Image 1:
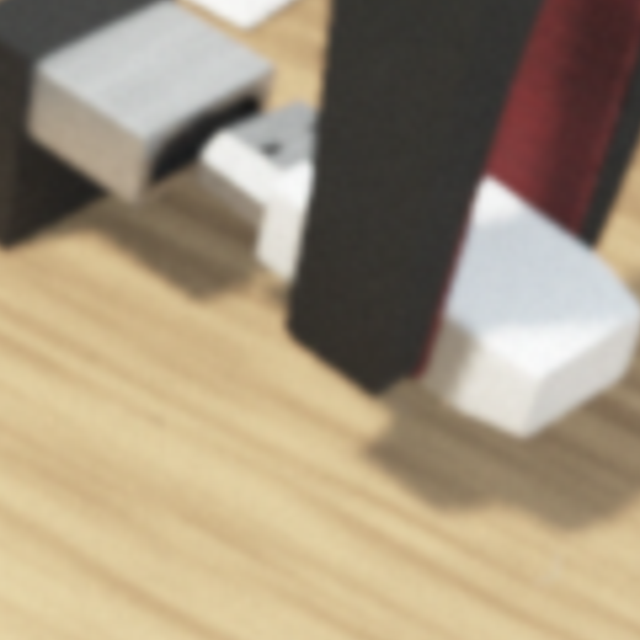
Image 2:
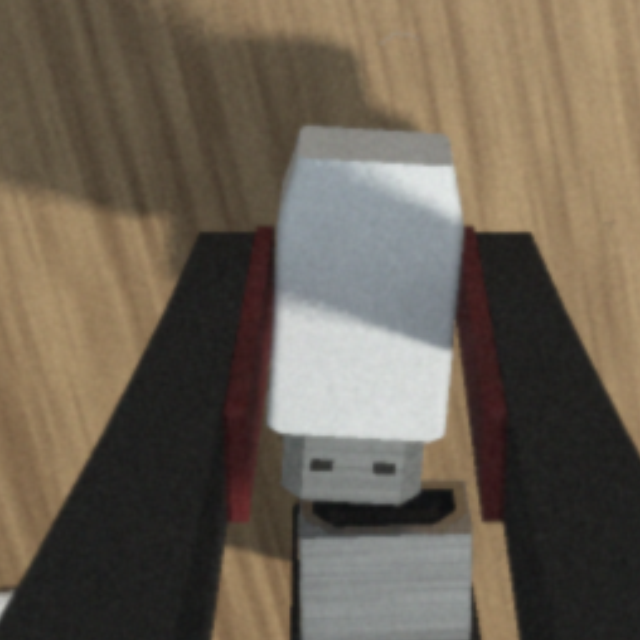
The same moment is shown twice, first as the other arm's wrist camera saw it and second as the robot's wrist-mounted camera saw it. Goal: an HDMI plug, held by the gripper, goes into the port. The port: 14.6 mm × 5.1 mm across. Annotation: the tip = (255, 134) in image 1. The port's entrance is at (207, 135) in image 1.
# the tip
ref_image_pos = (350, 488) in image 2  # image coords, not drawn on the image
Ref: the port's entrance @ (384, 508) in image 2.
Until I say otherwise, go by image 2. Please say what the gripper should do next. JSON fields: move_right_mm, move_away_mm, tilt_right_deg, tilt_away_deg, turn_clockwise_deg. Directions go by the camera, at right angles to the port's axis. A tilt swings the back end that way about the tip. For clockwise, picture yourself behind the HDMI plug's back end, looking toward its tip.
{"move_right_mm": 3.4, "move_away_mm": 0.3, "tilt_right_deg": -4, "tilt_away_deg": 0, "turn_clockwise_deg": -2}
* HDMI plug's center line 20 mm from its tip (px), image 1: (424, 256)
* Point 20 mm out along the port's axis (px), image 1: (384, 253)
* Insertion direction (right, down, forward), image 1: [-0.68, -0.53, 0.50]
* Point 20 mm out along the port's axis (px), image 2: (385, 334)
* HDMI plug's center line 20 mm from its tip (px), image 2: (363, 312)
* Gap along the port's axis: 2.6 mm
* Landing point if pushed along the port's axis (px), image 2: (350, 510)
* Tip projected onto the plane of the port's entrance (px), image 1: (233, 120)
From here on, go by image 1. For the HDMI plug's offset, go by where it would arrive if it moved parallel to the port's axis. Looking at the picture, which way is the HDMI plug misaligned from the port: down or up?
Up
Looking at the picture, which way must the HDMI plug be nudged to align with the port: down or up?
Down
